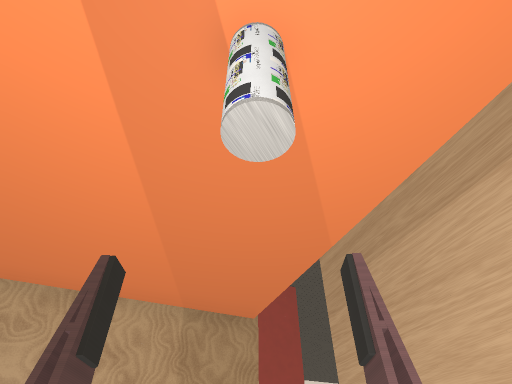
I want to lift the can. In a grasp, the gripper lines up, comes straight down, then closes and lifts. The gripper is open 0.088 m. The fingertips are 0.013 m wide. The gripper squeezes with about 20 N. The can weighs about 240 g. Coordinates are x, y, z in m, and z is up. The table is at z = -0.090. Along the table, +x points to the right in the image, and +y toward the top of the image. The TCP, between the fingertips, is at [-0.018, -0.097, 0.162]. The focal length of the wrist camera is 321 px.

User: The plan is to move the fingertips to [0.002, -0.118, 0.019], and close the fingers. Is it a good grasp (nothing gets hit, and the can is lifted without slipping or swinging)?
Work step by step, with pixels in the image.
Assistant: Open fingertips: [209, 108] and [327, 107]
Their height above the table: 0.109 m
Way in: clear.
The fingers overlap it by 0.025 m from their tips.
Width at the pads: 0.054 m
Once gripped, the pads press on it head-on.
Weight: about 240 g
Center of mass: [257, 85], 0.005 m horizontally from the middle of where it's gripped
The pads can hold that.
Answer: Yes
